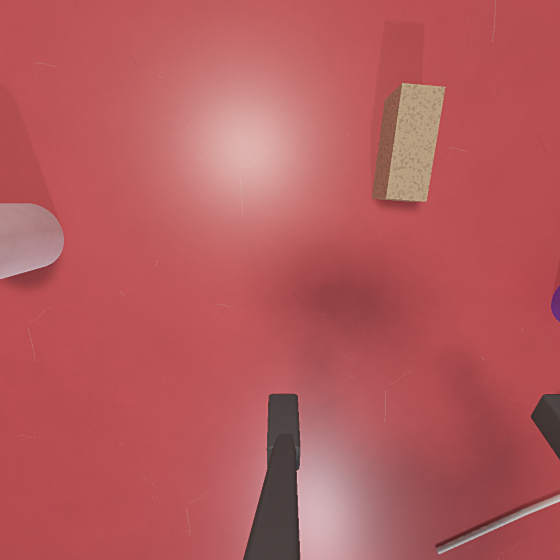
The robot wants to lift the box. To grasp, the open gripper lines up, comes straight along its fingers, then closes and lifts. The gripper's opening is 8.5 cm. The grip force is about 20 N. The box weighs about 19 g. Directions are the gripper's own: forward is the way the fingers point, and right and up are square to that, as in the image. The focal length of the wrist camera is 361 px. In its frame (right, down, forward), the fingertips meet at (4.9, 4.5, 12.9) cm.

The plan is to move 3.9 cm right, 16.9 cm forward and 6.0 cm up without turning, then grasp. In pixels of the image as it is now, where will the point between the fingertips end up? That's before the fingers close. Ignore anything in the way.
(412, 135)

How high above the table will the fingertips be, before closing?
3.1 cm

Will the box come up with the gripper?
Yes.

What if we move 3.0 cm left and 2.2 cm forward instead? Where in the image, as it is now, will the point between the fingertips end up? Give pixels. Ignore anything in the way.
(325, 360)

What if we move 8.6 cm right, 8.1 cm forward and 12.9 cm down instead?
(461, 429)

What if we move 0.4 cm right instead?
(426, 405)

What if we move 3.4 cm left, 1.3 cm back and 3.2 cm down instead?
(320, 490)
